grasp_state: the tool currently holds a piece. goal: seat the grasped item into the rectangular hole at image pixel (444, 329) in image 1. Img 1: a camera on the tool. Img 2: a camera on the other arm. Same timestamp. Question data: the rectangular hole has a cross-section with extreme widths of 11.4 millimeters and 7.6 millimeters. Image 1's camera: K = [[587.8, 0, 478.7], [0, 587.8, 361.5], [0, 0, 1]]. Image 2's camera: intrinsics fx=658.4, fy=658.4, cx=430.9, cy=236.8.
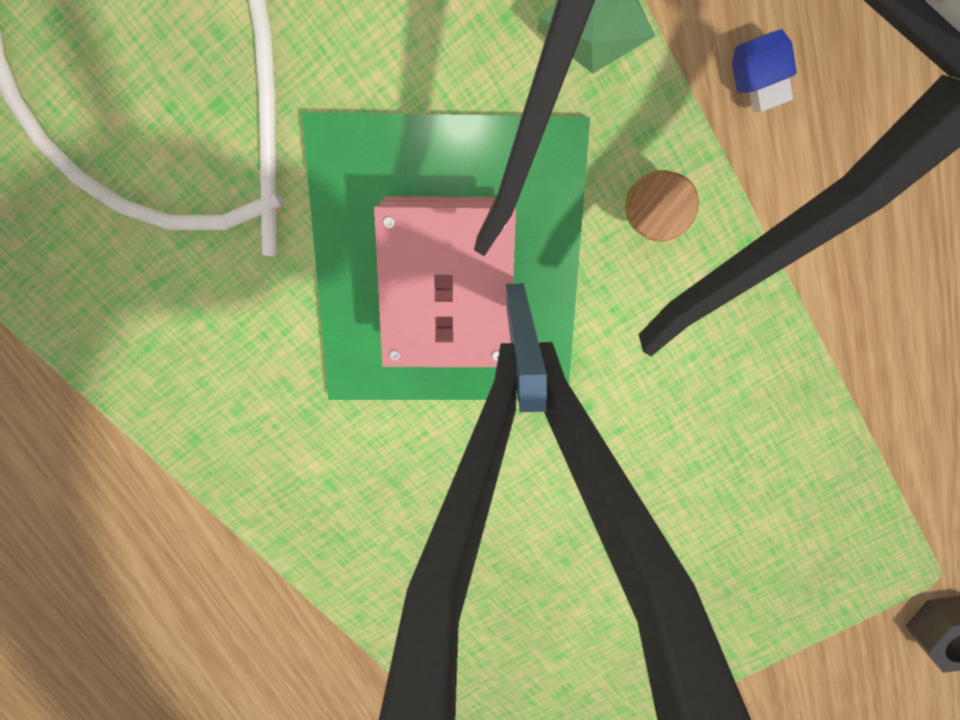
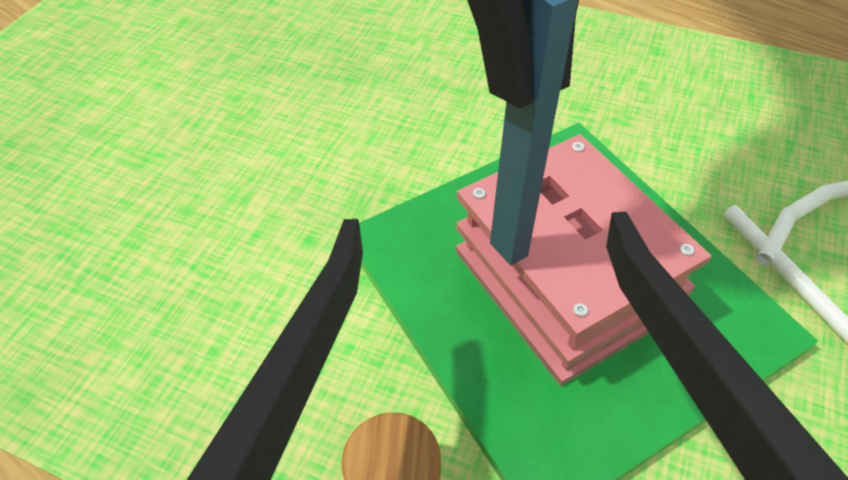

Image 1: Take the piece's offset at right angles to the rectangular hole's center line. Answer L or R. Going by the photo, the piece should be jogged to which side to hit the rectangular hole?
L
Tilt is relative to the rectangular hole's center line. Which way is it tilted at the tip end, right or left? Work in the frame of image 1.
right
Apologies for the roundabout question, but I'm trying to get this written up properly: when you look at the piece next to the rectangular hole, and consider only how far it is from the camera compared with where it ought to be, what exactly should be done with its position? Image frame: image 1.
Move it farther from the camera
